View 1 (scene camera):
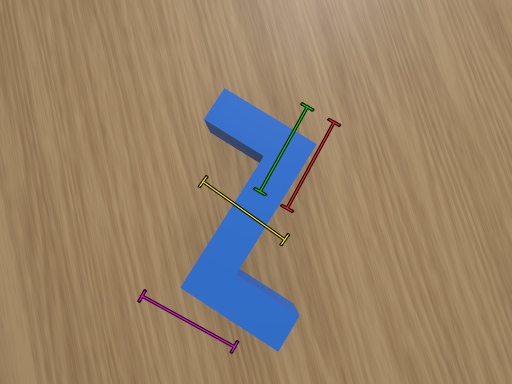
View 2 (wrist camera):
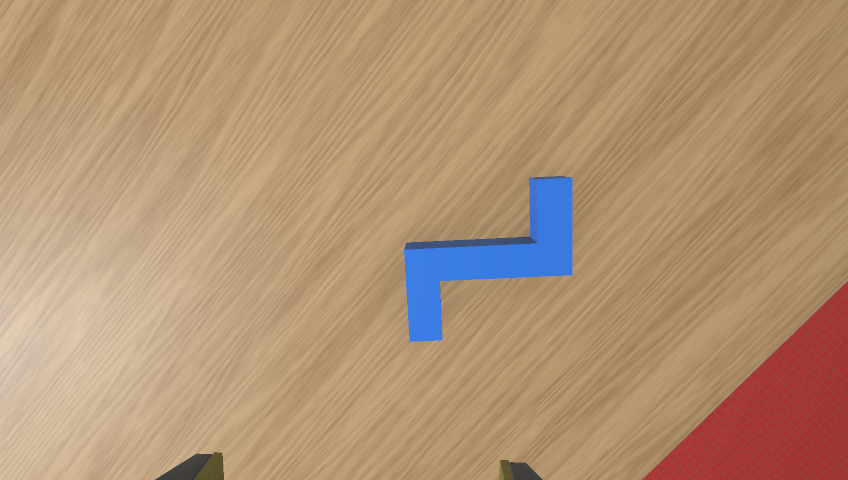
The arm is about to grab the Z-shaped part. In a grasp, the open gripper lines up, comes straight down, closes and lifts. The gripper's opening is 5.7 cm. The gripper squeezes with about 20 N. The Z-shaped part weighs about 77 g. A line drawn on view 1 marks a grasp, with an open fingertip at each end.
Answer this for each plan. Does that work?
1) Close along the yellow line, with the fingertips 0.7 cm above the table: Yes.
